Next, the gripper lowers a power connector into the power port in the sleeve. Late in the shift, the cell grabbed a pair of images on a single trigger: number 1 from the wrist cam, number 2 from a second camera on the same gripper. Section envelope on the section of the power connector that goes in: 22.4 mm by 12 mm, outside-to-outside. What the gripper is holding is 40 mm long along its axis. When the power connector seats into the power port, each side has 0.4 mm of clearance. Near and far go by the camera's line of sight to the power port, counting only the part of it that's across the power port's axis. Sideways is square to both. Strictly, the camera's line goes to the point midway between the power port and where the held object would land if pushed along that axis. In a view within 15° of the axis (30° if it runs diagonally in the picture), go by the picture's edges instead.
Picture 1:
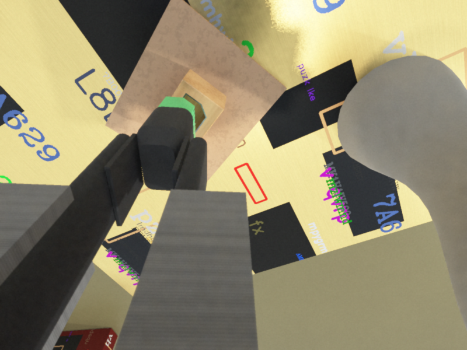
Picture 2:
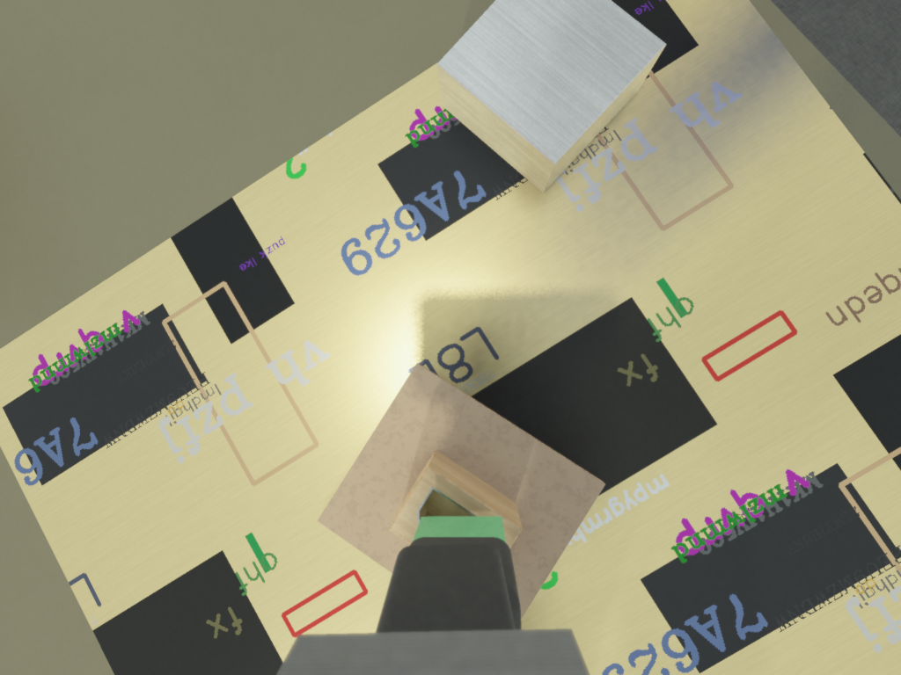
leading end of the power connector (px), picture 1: (181, 121)
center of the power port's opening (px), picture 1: (184, 122)
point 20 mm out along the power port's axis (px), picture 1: (176, 140)
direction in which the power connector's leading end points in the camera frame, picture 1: [0.02, -0.55, 0.83]
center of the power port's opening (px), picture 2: (454, 529)
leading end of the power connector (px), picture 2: (462, 538)
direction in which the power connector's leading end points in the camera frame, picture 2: [0.07, 0.05, 1.00]
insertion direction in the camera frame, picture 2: [0.07, 0.05, 1.00]
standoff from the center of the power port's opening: 5.7 mm
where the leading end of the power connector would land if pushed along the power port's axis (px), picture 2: (462, 528)
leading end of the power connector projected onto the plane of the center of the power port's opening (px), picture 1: (184, 117)
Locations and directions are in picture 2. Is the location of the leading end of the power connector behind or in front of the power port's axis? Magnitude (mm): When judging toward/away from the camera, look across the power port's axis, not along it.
0.6 mm in front
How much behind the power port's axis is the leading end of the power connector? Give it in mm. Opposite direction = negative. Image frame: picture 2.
-0.6
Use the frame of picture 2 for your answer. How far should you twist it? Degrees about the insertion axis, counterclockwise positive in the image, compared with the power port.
-34
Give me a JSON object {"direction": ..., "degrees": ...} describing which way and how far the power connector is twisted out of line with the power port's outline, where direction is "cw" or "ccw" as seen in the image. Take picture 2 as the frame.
{"direction": "ccw", "degrees": 34}
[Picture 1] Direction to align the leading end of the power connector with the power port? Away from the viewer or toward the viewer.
away
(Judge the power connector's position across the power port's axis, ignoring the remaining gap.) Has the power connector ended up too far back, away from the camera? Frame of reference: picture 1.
No
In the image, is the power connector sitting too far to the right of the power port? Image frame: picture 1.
No
